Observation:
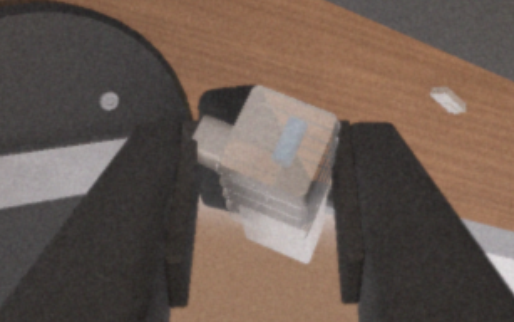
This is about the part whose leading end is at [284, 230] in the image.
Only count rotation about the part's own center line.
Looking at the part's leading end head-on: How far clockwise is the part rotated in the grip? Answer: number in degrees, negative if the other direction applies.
-24
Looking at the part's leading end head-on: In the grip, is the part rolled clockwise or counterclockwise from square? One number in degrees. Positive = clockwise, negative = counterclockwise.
-24
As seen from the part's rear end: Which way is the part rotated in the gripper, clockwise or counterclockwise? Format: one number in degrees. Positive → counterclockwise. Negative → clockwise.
-24
